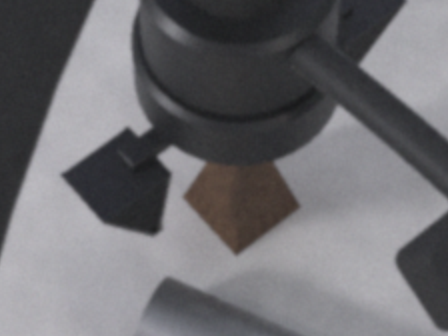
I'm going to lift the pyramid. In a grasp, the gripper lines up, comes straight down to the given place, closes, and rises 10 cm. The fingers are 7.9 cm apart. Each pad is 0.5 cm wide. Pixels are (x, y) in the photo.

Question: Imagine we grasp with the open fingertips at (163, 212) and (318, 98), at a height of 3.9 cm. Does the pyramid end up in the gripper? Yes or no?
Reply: Yes
